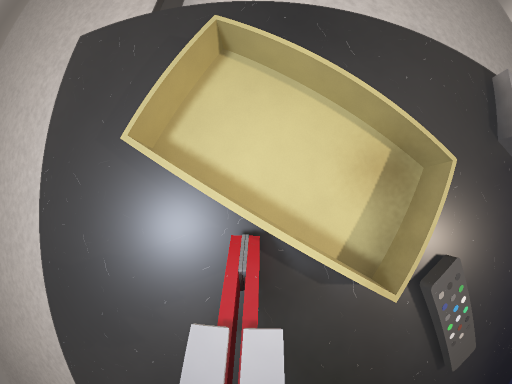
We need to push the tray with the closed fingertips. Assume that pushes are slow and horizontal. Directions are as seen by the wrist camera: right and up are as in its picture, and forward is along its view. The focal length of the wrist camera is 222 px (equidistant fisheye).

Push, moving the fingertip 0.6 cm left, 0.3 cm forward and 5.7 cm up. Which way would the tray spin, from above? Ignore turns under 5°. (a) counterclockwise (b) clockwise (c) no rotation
b

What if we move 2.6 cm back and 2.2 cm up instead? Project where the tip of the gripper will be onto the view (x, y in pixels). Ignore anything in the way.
(243, 217)
